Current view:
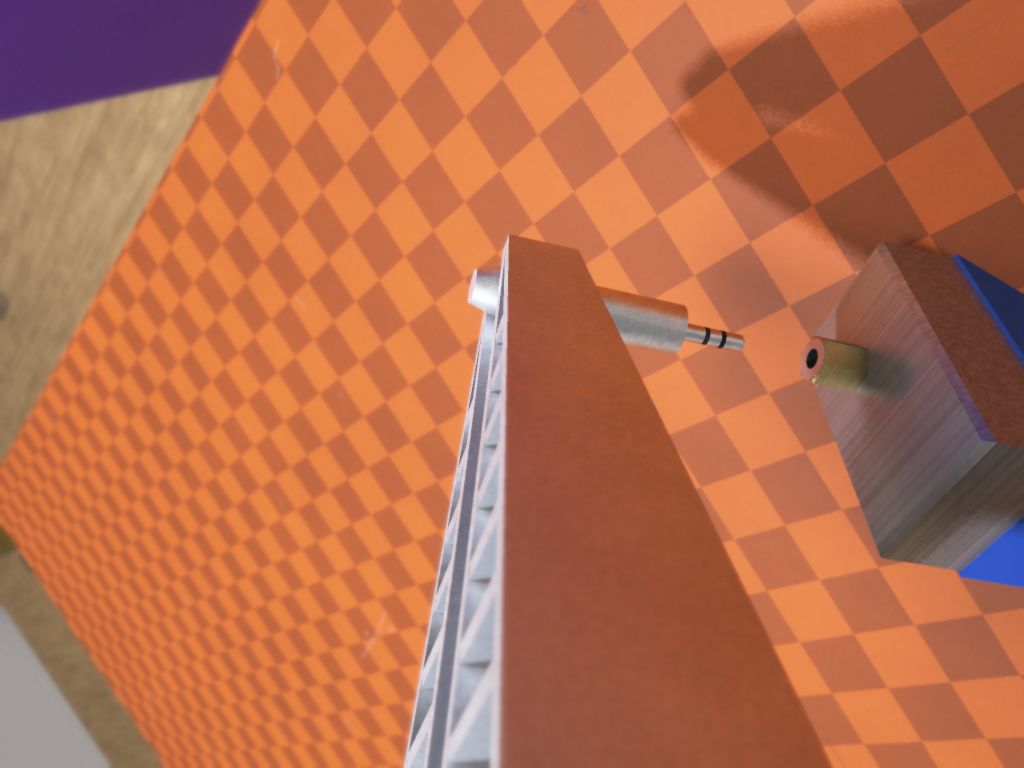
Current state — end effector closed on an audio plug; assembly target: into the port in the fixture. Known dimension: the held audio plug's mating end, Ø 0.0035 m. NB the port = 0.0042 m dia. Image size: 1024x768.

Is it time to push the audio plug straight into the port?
Yes. It's lined up and straight, so push it straight in.

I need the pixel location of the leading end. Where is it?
(741, 343)

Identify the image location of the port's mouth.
(812, 358)

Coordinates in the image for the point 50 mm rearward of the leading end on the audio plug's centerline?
(499, 291)

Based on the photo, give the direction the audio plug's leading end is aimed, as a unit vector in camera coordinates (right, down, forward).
[0.96, 0.19, 0.20]

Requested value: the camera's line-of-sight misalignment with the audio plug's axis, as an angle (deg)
64°

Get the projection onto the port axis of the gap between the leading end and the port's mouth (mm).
15.8 mm

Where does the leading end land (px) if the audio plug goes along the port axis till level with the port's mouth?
(812, 358)

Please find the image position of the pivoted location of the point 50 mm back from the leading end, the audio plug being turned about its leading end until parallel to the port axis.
(499, 292)
